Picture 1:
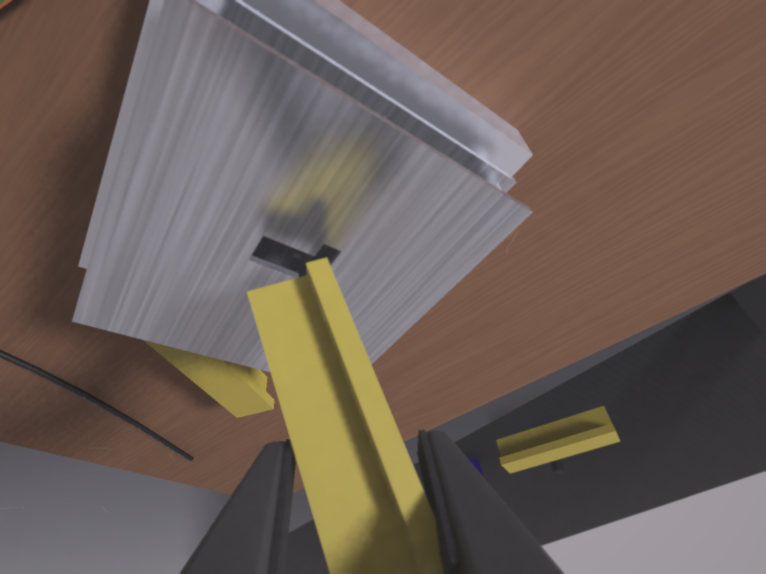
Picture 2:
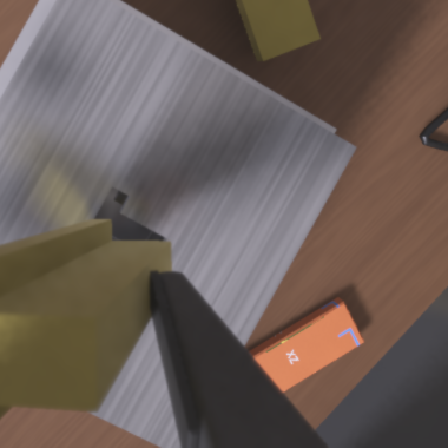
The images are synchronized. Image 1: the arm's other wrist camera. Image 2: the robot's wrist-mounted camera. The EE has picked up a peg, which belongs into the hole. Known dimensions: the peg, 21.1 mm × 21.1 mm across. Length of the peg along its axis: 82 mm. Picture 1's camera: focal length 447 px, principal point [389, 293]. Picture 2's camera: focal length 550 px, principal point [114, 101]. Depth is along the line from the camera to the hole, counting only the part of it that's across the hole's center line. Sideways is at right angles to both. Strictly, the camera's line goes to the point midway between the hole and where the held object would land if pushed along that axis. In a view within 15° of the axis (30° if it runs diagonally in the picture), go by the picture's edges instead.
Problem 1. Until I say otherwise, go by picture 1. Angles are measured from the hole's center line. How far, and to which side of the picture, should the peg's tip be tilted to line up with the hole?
19° to the right

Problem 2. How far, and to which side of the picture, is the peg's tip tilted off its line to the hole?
19° to the left

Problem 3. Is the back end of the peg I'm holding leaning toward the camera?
No.

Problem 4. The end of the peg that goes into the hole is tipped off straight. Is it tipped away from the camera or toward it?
toward

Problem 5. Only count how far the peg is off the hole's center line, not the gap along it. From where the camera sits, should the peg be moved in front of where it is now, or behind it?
behind

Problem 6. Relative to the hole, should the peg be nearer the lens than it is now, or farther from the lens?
Farther

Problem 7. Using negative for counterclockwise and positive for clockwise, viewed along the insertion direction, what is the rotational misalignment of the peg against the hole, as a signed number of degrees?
-31°

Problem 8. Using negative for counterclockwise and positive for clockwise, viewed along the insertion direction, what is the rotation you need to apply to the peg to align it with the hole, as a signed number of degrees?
+31°
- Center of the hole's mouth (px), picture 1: [291, 261]
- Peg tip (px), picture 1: [289, 290]
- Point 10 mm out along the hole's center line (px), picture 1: [289, 286]
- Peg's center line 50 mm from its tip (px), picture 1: [354, 476]
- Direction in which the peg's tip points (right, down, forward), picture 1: [-0.38, -0.81, 0.45]
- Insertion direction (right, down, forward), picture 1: [-0.10, -0.73, 0.68]
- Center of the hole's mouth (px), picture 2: [126, 237]
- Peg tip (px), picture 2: [131, 260]
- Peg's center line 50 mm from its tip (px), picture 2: [80, 301]
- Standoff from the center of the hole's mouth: 14 mm
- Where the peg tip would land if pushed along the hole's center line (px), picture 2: [124, 244]
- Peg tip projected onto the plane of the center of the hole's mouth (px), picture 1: [292, 256]

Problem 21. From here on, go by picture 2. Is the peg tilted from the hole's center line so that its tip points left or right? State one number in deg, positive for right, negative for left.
12

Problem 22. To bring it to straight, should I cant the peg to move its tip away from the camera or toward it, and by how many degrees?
Tip toward the camera, 18°

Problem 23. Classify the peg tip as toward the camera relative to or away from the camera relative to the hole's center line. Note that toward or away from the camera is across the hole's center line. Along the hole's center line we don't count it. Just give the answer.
Away
